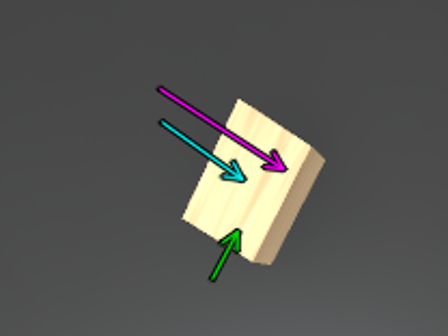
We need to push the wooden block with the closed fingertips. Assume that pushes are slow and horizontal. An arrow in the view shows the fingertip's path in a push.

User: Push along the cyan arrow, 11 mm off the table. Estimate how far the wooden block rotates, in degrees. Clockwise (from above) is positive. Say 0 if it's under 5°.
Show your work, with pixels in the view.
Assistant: The push goes from (162, 122) to (242, 179).
In the view, it goes mostly right.
The center of mass is at (256, 188).
The push's line passes through the center of mass.
Pushing right, through the center of mass, slides it with almost no turn.
Answer: 0
